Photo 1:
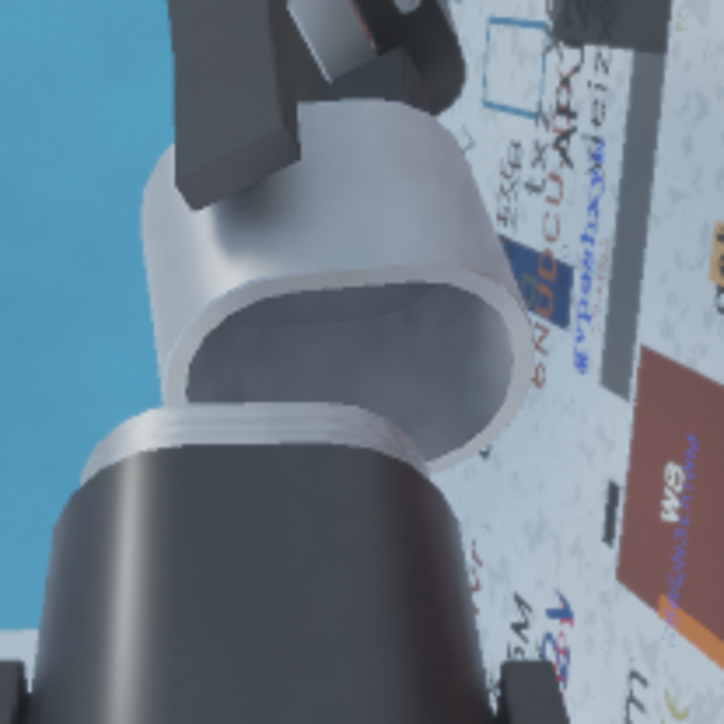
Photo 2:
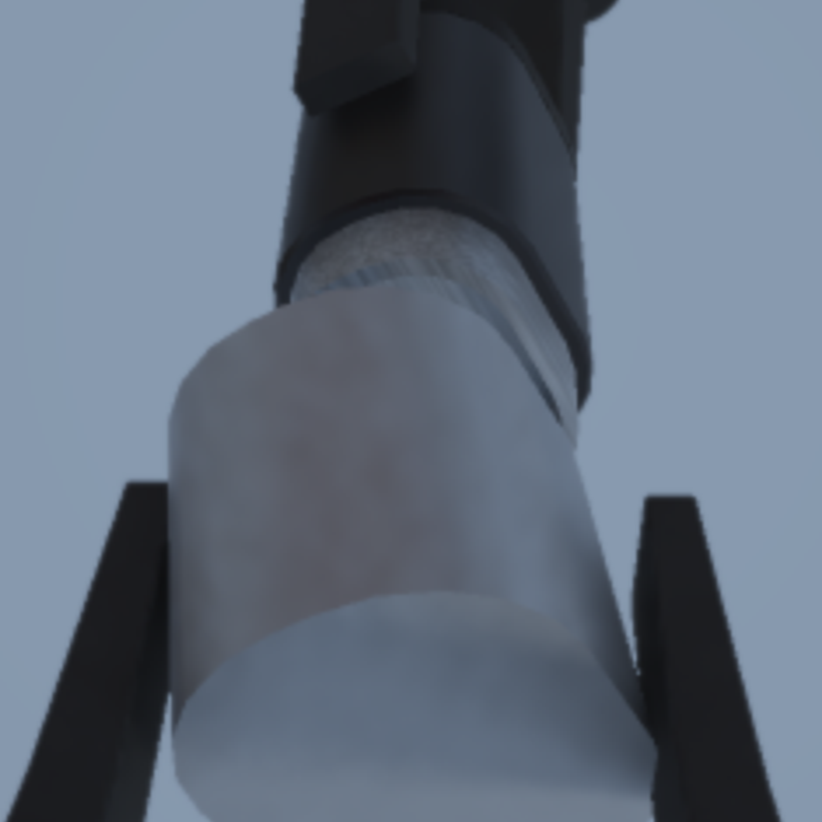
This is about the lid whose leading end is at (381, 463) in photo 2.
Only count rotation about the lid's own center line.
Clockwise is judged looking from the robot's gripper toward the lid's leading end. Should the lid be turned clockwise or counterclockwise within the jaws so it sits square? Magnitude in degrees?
clockwise, 27°
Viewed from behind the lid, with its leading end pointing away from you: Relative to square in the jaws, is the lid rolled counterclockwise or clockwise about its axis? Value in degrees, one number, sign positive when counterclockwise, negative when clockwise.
27
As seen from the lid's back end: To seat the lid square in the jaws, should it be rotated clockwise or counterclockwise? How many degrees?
clockwise, 27°
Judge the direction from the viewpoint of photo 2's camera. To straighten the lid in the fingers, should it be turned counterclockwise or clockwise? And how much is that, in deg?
clockwise, 27°
